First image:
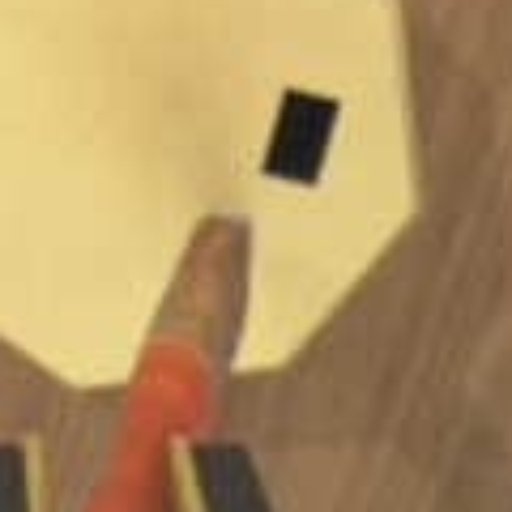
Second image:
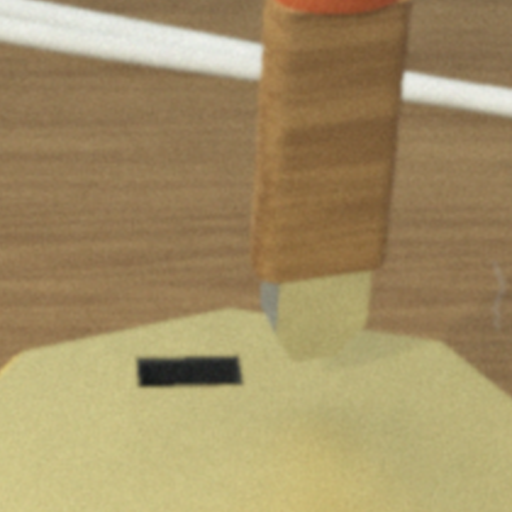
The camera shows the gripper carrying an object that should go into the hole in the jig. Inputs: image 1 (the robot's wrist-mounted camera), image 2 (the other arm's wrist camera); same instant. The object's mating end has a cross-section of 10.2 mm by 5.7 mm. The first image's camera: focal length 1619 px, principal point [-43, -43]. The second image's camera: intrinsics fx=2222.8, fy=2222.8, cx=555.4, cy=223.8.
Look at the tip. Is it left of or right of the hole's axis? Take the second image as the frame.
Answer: right

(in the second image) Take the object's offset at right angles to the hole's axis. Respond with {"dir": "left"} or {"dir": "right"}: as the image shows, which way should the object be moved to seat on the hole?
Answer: {"dir": "left"}

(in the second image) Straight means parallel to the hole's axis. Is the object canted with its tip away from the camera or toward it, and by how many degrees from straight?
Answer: Tip away from the camera, 11°

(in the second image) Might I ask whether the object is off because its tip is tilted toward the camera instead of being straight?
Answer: No

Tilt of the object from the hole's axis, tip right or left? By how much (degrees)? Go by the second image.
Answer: left, 2 degrees

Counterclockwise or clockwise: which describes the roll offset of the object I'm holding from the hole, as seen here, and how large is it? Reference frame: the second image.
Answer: Counterclockwise, 13°.

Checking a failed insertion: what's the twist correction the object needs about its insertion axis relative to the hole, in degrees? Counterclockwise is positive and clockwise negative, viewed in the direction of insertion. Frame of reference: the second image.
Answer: -13°

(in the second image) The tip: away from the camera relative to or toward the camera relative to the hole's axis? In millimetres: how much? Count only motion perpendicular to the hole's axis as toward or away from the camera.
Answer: toward, 4.0 mm

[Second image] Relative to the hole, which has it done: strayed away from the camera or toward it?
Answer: toward
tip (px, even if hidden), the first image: [233, 239]
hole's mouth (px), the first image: [300, 137]
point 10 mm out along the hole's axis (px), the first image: [310, 166]
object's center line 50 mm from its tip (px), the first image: [161, 432]
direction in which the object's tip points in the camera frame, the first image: [0.29, -0.18, 0.94]
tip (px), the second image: [310, 351]
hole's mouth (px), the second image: [189, 371]
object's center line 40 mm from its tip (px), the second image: [335, 36]
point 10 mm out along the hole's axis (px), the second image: [190, 290]
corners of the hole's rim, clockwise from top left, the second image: [139, 359], [235, 357], [239, 383], [141, 386]
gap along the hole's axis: 4.9 mm
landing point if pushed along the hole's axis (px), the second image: [309, 390]
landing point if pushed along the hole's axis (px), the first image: [231, 223]
